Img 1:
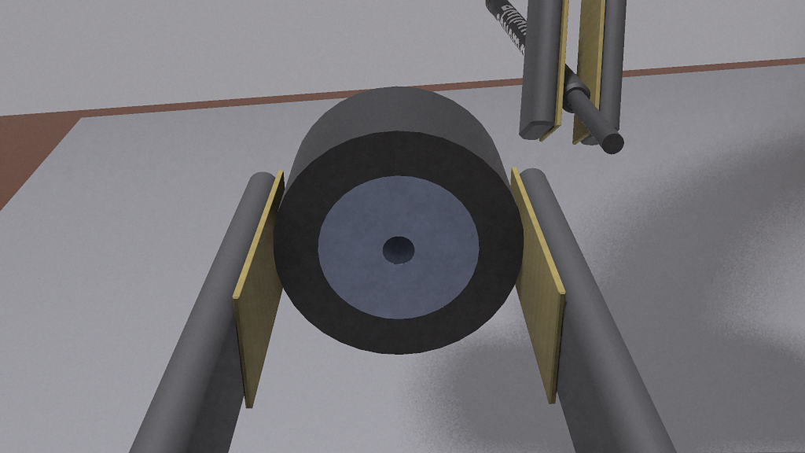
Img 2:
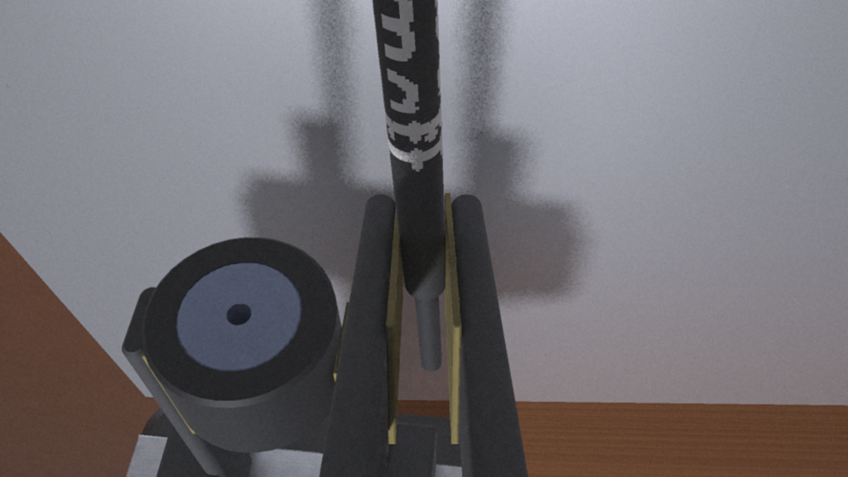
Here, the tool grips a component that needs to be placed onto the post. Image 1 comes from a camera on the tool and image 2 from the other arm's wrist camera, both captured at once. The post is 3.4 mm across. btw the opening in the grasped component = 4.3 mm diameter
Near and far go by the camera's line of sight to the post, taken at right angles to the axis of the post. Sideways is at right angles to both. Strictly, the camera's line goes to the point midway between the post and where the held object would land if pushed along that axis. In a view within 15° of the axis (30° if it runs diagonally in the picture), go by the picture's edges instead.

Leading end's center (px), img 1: (397, 188)
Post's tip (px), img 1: (613, 143)
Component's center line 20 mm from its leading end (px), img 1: (398, 247)
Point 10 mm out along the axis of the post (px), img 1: (632, 167)
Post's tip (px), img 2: (431, 361)
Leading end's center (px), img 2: (238, 314)
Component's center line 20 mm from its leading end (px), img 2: (259, 366)
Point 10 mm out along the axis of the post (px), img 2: (433, 387)
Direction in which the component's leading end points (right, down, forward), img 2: [-0.01, -0.57, -0.82]
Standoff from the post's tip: 0.6 mm
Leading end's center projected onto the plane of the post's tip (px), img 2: (238, 312)
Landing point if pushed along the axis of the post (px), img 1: (397, 187)

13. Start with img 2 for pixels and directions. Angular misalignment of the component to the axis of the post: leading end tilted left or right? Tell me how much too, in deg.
Right, 2 degrees

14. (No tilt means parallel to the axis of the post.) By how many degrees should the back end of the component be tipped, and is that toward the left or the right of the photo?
2°, toward the right.

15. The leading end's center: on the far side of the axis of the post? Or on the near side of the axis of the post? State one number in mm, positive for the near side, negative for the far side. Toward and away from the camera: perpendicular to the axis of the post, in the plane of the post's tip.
-19.2

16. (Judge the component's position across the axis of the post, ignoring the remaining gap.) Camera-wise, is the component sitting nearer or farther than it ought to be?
farther
